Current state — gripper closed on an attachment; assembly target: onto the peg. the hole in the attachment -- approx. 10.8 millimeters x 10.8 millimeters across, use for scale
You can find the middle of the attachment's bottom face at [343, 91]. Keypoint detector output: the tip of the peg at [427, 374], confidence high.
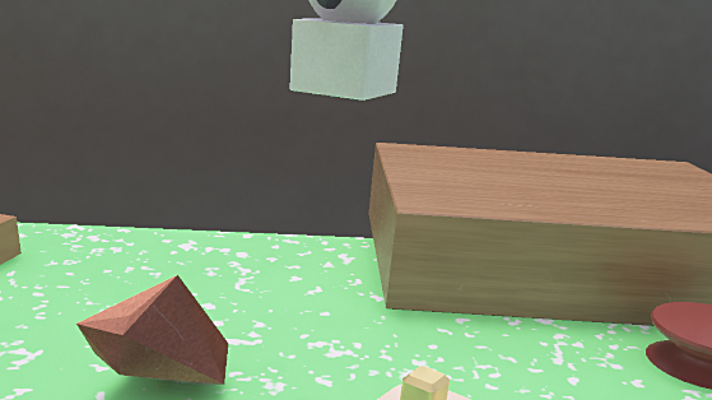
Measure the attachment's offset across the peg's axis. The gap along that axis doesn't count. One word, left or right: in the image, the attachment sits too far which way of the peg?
left
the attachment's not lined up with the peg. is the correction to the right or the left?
to the right
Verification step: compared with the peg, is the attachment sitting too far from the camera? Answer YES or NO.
YES
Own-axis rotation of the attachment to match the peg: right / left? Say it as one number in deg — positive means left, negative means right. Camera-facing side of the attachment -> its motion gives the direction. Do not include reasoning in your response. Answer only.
9
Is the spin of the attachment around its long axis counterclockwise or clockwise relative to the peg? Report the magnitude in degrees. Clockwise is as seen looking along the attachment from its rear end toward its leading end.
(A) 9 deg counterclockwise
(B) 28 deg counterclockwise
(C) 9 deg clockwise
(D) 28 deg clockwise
A
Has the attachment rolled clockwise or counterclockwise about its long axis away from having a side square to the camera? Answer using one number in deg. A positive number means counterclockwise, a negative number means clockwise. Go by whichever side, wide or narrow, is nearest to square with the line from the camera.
-26
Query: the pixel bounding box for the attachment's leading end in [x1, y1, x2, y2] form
[287, 83, 397, 100]
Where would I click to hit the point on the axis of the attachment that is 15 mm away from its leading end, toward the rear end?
[349, 23]
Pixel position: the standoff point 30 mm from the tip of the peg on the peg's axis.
[444, 265]
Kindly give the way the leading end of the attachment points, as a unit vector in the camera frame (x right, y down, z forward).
[-0.06, 0.89, 0.46]
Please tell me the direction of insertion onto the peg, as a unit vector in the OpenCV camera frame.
[-0.06, 0.89, 0.46]
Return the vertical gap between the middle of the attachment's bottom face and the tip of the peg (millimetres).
65.2 mm
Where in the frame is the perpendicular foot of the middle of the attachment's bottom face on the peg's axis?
[468, 112]
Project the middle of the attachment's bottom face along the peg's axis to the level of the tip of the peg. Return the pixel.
[325, 331]
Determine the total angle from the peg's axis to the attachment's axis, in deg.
0 deg
